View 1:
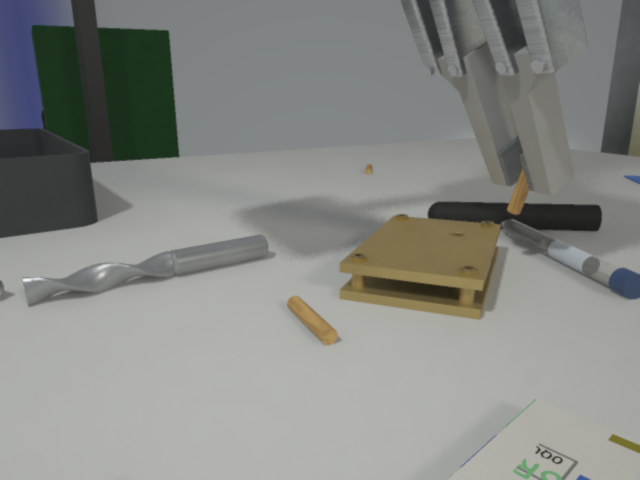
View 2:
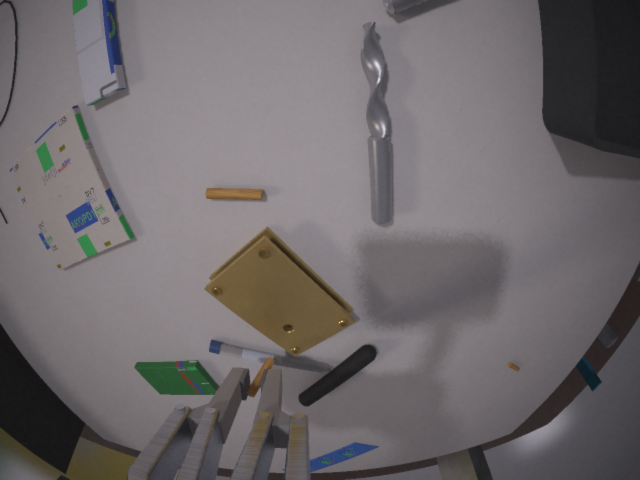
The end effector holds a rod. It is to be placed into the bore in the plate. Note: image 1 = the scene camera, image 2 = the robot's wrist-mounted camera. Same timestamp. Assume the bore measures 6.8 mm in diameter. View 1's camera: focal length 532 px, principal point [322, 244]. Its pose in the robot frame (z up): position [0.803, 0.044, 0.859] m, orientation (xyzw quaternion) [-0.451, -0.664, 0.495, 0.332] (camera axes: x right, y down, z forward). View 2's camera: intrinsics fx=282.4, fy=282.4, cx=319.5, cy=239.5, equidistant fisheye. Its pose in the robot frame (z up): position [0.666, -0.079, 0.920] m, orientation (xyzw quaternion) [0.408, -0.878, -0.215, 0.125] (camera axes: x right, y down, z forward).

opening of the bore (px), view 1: [456, 234]
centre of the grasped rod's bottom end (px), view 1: [513, 210]
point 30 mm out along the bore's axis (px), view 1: [461, 165]
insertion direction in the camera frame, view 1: [0.01, 0.96, 0.29]
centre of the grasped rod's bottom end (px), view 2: [270, 360]
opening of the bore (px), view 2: [288, 328]
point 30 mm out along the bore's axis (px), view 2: [286, 367]
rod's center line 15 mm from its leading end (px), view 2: [260, 377]
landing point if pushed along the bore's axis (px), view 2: [271, 347]
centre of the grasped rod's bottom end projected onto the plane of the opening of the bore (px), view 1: [511, 235]

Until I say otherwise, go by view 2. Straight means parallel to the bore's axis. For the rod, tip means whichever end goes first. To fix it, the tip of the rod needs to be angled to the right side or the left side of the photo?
It needs to be angled to the left side.

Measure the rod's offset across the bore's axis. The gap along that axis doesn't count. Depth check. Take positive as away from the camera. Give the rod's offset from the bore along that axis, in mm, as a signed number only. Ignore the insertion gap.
+21.0

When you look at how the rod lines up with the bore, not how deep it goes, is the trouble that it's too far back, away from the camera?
Yes

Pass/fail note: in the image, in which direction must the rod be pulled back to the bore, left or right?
Right

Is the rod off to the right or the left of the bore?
It's off to the left.

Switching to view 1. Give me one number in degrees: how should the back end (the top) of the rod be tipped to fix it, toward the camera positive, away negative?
-15.6°

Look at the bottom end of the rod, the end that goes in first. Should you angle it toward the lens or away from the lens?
toward
